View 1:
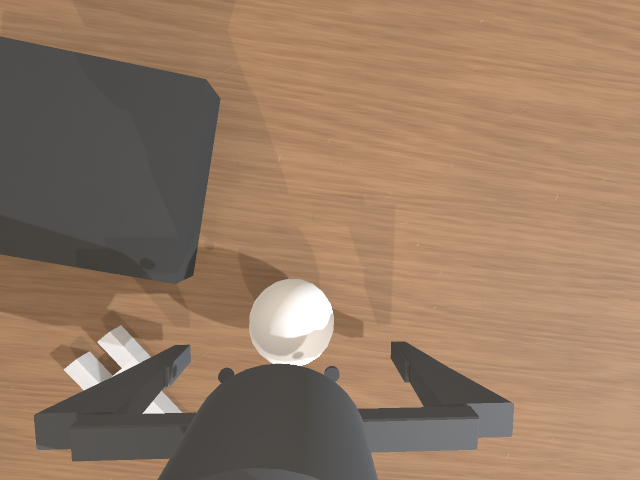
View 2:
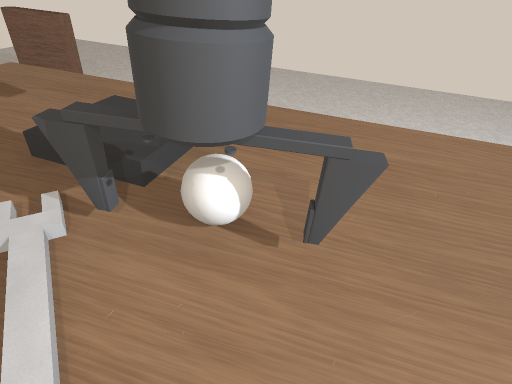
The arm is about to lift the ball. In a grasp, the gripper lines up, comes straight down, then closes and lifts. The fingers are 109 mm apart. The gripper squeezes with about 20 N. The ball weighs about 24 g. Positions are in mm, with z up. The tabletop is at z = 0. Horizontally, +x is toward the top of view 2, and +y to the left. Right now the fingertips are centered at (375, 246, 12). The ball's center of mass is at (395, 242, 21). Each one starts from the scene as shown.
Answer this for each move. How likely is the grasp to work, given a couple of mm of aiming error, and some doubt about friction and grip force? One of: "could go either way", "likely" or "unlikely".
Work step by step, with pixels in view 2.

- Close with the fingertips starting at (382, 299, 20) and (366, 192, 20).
Open fingertips: (113, 197) and (306, 227)
Their height above the table: 20 mm
Way in: clear.
The fingers overlap it by 15 mm from their tips.
They meet a corner or a slope.
That's too steep for friction to hold.
Answer: unlikely

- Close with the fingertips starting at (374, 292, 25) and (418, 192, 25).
Open fingertips: (119, 199) and (296, 169)
Their height above the table: 25 mm
Way in: clear.
The fingers overlap it by 17 mm from their tips.
Width at the pads: 40 mm
Once gripped, the pads press on it about 10° from head-on.
Weight: about 24 g
Center of mass: (217, 189), 1 mm horizontally from the middle of where it's gripped
The pads can hold that.
Answer: likely

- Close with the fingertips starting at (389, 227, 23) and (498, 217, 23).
Open fingertips: (241, 194) and (257, 123)
Their height above the table: 23 mm
Way in: a finger hits the ball at (234, 170).
Answer: unlikely
